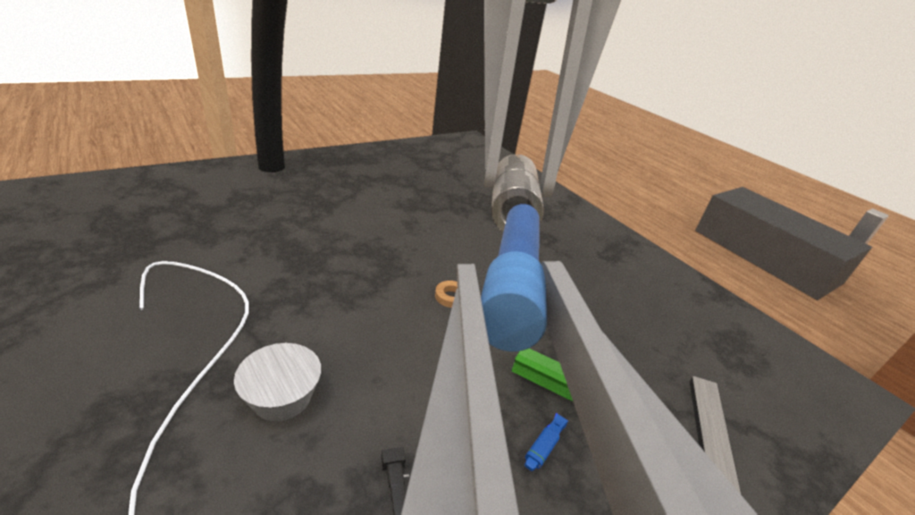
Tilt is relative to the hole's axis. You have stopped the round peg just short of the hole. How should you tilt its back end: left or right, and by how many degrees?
Right, 3.5°
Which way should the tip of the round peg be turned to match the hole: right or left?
Left
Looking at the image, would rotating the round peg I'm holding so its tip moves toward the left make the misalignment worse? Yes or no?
No
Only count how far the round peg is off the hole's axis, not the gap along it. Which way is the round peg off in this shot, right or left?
It's off to the right.
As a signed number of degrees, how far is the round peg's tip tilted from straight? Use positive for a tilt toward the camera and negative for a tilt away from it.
-5.0°
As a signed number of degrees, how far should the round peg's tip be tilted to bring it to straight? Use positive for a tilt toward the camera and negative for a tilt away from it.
+5.0°
